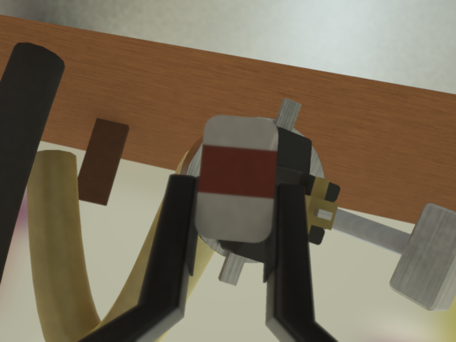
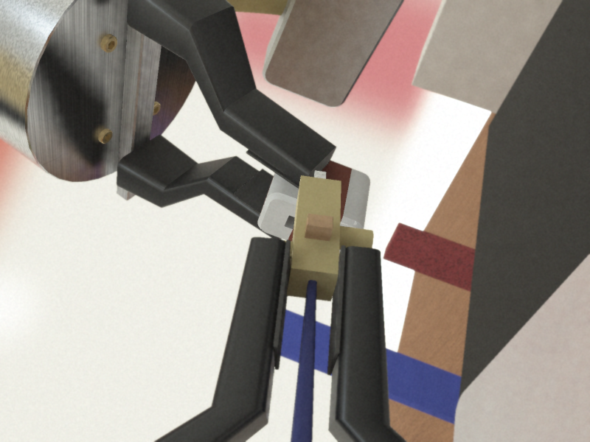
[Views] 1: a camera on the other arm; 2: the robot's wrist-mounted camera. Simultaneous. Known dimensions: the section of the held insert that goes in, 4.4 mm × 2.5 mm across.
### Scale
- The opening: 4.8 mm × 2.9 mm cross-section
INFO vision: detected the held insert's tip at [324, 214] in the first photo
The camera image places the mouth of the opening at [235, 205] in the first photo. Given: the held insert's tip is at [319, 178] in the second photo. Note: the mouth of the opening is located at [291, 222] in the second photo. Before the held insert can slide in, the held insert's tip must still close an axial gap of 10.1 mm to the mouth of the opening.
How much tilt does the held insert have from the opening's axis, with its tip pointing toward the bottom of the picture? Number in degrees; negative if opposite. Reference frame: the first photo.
7
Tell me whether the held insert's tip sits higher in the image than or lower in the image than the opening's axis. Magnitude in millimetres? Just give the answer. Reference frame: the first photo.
lower, 2.2 mm
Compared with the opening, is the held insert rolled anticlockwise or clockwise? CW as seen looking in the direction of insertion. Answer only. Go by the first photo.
anticlockwise
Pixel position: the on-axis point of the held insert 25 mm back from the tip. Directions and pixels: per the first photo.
[309, 208]
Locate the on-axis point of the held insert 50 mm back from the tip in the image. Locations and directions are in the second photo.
[304, 392]
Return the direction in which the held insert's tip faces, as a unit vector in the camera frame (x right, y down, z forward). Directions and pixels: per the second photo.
[0.08, -0.73, 0.68]
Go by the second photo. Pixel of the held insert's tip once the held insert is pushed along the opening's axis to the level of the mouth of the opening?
[325, 150]
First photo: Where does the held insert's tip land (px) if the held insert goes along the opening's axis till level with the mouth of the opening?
[333, 213]
